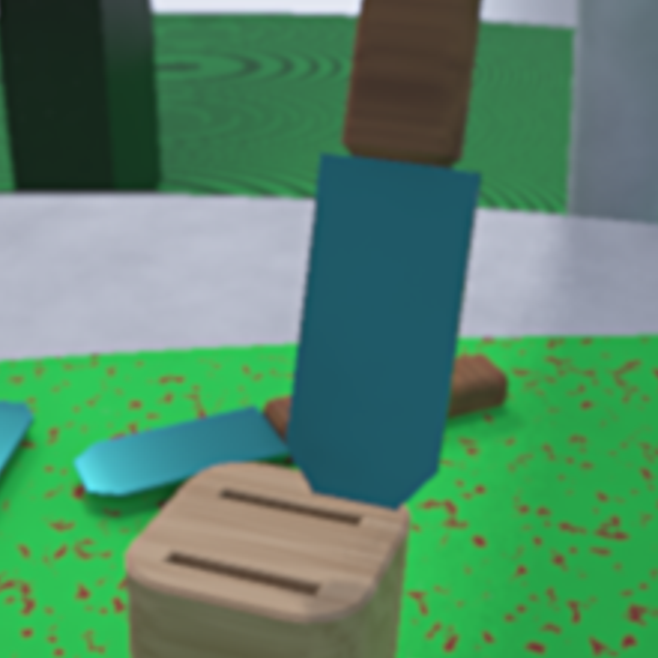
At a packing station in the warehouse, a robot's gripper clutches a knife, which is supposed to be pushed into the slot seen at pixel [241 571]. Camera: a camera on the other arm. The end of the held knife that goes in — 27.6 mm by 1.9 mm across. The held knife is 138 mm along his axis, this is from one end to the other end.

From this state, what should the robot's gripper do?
Swing the knife's tail end 4 deg left and 14 deg towards the camera, pivoting on its leading end. Shift the knife 19.8 mm left and 2.2 mm away from the camera. Then guide it straight in.

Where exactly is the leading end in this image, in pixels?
(355, 502)

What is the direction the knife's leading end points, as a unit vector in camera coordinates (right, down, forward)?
[-0.12, 0.94, 0.31]

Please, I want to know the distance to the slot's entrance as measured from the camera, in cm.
21.8 cm

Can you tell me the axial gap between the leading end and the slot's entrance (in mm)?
17.0 mm

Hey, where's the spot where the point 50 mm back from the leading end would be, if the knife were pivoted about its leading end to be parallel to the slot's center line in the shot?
(375, 225)

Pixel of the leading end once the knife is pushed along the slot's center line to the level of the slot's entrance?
(349, 583)

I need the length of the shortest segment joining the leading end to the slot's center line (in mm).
19.9 mm
